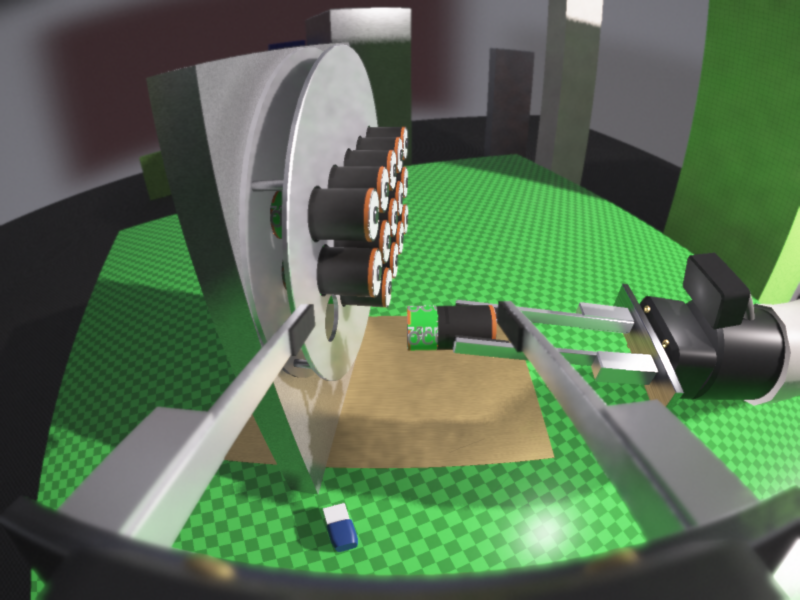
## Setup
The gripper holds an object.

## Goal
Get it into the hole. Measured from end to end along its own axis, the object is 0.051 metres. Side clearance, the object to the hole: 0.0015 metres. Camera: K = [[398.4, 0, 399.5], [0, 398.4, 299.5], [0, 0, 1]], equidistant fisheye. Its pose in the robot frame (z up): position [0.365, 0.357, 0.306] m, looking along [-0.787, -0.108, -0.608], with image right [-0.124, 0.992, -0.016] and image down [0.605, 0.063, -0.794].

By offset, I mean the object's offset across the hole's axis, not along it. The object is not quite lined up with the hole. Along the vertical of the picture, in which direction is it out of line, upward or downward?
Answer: Downward
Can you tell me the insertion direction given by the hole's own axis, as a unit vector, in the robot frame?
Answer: [0.00, -1.00, 0.00]
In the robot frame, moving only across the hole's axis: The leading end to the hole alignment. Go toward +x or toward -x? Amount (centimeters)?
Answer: -x, 0.22 cm
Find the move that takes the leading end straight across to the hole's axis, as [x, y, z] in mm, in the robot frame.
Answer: [-2.2, 0.0, 1.8]
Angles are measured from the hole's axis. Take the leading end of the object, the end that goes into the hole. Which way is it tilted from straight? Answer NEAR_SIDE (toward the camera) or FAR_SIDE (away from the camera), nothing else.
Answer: NEAR_SIDE
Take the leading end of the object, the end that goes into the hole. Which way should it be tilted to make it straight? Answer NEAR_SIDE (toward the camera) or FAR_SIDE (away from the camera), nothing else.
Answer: FAR_SIDE
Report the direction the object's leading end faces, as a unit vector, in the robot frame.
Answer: [0.12, -0.99, 0.00]
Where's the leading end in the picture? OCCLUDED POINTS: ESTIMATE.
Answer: [407, 328]
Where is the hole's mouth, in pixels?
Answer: [332, 318]
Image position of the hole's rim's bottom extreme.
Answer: [330, 342]
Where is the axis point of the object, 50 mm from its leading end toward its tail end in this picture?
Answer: [492, 326]
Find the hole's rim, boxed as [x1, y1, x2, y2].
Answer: [325, 293, 338, 342]
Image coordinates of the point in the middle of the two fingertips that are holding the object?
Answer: [454, 324]
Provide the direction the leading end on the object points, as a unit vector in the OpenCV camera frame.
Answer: [-1.00, 0.01, 0.02]
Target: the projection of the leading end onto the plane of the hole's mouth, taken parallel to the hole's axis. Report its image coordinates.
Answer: [331, 322]
